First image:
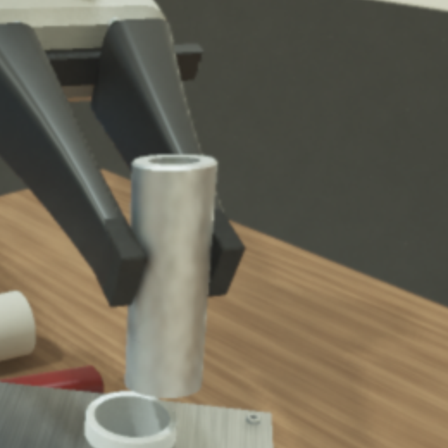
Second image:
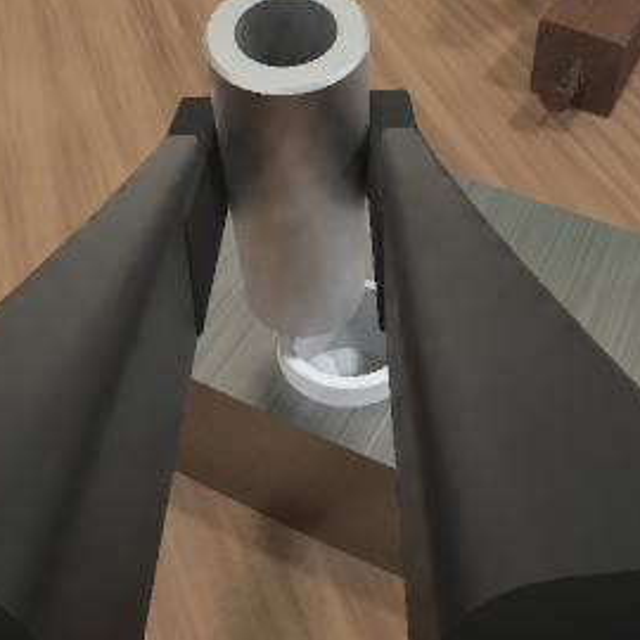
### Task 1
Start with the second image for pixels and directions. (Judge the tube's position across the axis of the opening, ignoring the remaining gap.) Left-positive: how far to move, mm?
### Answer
-8.0 mm
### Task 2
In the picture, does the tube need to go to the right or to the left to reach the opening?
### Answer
It needs to go to the right.
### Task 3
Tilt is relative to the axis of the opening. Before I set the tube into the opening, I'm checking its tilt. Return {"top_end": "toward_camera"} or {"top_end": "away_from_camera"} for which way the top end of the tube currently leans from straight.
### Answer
{"top_end": "toward_camera"}
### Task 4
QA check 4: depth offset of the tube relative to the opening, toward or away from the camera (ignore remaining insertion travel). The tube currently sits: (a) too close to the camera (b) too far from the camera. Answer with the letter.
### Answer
b
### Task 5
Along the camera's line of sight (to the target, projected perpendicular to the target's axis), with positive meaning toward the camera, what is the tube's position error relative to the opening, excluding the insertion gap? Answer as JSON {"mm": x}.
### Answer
{"mm": -1.7}
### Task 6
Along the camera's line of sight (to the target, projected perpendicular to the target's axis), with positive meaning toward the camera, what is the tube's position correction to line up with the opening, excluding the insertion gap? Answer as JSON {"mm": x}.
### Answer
{"mm": 1.7}
